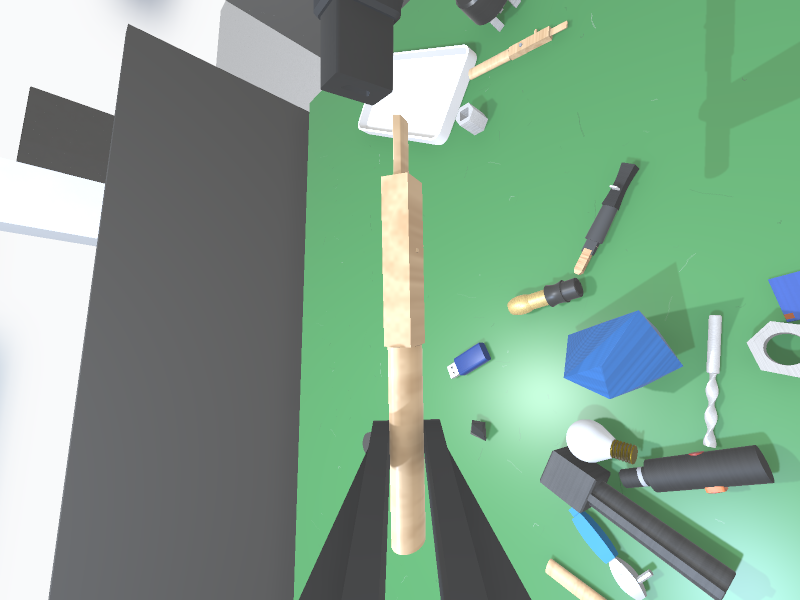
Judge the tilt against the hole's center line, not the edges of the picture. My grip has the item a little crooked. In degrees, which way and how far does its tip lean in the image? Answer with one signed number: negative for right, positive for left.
2°
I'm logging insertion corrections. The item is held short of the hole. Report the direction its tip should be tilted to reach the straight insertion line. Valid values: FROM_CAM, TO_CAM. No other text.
TO_CAM
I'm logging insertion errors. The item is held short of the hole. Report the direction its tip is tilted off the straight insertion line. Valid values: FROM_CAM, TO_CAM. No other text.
FROM_CAM
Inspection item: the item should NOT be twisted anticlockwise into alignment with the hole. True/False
False
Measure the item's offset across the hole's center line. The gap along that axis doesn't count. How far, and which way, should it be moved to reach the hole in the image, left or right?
10.1 mm left
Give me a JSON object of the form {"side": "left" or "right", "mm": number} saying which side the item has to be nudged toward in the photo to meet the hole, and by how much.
{"side": "left", "mm": 10.1}
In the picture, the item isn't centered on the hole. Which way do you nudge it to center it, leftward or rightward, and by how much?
Leftward, 10.1 mm
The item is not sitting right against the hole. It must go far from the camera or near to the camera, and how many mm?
Near to the camera, by 3.7 mm.
